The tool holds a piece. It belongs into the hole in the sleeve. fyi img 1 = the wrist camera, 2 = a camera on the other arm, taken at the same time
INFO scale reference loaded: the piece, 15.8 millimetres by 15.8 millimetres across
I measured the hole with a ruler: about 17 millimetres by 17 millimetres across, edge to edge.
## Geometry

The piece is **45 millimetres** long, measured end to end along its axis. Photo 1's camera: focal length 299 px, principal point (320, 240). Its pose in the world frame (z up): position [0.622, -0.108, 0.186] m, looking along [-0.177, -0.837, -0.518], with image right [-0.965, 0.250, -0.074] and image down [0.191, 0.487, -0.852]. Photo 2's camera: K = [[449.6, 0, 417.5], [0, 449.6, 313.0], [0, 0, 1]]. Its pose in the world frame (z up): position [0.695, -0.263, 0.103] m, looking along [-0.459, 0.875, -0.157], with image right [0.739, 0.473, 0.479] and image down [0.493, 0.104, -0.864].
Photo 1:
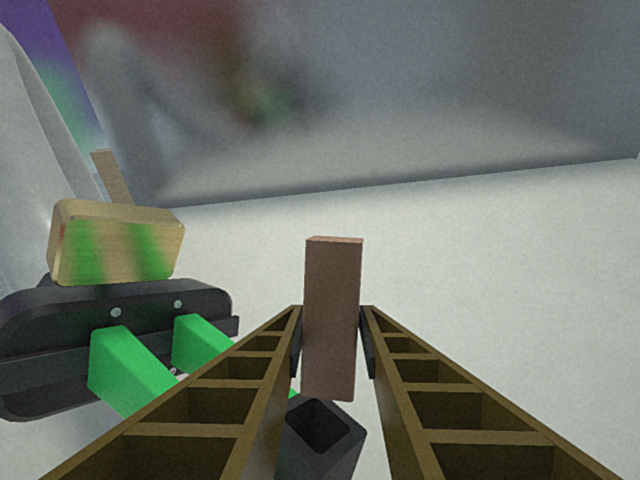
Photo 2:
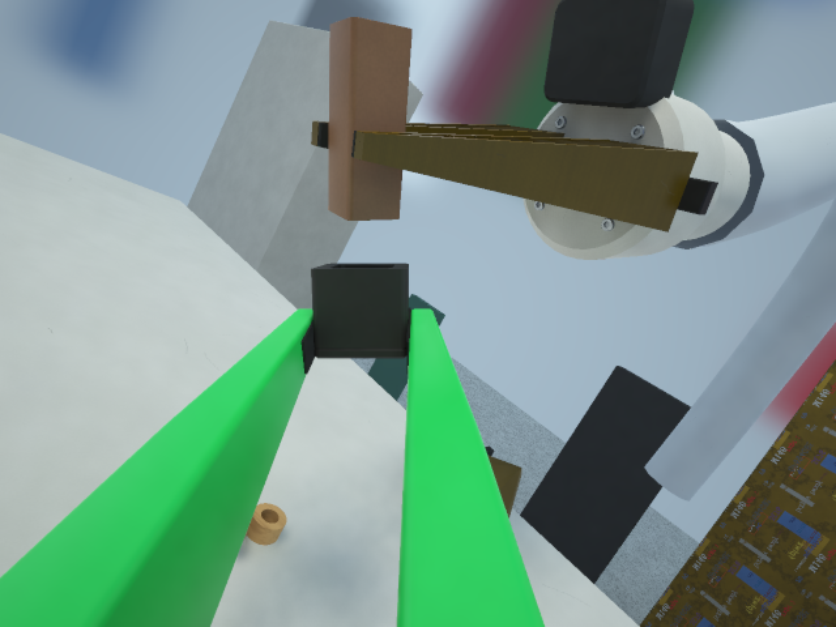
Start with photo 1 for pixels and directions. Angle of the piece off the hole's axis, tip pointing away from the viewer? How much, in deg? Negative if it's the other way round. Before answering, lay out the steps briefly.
If it were straight, the piece would be seen about 56° from end-on
It's seen about 59° from end-on
Its back end leans 59 - 56 = 3° away from the viewer, so its tip points toward the viewer
=> -3

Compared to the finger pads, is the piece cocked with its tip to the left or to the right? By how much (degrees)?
Left, 3 deg

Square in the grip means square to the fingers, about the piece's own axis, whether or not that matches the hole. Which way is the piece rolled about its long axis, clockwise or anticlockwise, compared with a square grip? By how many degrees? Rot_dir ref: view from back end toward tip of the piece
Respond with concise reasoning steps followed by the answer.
Across its tip, its midline runs from (304, 380) to (354, 387)
Square in the fingers, that would run from (303, 382) to (354, 385)
So it's rolled about 7° clockwise
=> Clockwise, 7 deg

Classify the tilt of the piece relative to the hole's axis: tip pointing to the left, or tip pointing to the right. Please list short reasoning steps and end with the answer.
Tip at (329, 383)
30 mm back along its center line: (333, 288)
If it were straight, that would be at (357, 294)
The difference has a component of 24.3 px to the left
At about 3.41 px/mm, that's 24.3 / 3.41 = 7.1 mm
Its back end leans asin(7.1 / 30) = 14° that way, so its tip points to the right
=> Right

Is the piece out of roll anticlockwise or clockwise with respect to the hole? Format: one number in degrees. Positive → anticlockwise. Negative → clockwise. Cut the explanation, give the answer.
31

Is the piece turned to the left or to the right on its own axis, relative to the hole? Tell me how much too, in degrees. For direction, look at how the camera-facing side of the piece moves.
Right, 31 deg
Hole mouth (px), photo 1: (316, 422)
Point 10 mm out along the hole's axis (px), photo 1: (325, 395)
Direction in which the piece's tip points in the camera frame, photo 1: [-0.04, 0.99, 0.10]
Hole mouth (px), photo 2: (364, 266)
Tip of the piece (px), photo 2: (363, 214)
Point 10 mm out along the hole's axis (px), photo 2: (363, 230)
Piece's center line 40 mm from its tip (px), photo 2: (369, 51)
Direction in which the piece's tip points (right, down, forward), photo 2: [-0.08, 0.92, 0.39]
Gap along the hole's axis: 14.4 mm
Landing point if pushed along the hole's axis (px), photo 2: (364, 266)
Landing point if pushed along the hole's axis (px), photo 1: (316, 423)

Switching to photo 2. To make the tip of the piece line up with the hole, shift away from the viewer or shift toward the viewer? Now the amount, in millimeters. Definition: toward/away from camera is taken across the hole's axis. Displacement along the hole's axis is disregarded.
Toward, 0.1 mm
